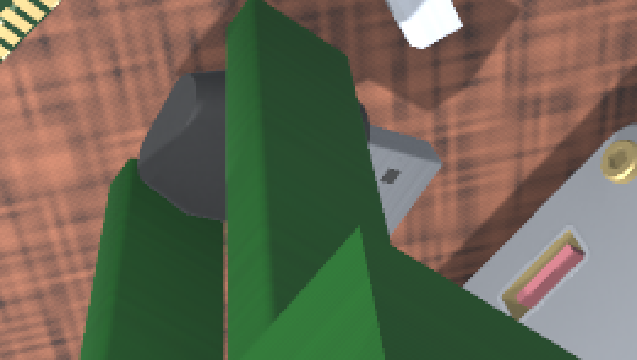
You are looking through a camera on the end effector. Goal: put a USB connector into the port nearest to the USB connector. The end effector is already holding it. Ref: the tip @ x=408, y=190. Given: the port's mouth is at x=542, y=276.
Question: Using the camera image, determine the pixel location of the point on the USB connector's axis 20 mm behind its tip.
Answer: x=268, y=154
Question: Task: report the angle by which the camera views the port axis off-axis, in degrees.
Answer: 45.5
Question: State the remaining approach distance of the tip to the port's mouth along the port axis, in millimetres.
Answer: 20.1 mm
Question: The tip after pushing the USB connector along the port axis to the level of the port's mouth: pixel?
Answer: x=524, y=247
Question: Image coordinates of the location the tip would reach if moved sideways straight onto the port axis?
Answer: x=423, y=219
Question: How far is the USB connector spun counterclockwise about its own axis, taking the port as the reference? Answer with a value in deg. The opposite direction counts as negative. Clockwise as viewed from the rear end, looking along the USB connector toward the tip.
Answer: 0.5
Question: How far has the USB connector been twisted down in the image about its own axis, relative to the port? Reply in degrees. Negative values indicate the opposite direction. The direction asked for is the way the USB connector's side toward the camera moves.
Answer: -0.5
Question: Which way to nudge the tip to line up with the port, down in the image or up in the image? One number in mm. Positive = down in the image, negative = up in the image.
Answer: 2.3
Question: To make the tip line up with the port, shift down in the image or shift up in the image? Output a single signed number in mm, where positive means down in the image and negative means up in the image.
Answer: 2.3
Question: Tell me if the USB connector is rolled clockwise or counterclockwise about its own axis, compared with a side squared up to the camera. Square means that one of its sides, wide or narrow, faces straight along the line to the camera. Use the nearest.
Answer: Clockwise
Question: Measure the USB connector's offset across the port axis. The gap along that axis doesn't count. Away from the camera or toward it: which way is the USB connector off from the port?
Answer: away
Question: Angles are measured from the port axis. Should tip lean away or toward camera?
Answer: toward
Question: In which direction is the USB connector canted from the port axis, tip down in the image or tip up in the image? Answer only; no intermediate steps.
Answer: Up
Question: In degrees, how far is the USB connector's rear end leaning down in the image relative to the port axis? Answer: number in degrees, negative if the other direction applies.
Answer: 9.4
